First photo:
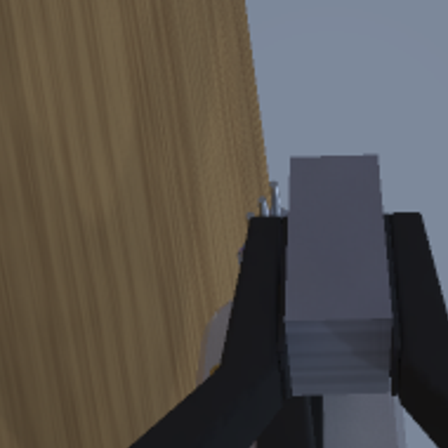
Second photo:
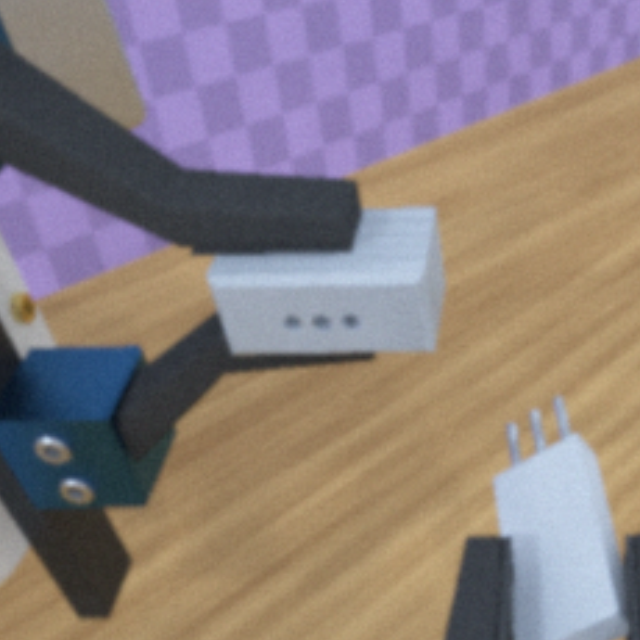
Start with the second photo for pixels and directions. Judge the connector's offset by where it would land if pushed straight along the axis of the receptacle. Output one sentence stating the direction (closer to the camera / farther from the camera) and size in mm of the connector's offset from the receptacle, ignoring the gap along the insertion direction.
The connector is 4.7 mm farther from the camera.
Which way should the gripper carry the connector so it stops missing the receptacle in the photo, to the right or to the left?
It should carry it to the left.
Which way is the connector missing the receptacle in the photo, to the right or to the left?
It's missing it to the right.
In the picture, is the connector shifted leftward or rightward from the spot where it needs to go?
It's shifted rightward.
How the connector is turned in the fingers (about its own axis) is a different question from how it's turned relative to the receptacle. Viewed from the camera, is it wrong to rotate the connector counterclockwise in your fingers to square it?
Yes
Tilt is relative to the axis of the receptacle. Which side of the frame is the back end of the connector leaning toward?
Right
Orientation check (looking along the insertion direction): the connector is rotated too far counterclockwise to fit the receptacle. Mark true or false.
True
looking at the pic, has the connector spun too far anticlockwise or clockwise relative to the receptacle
anticlockwise
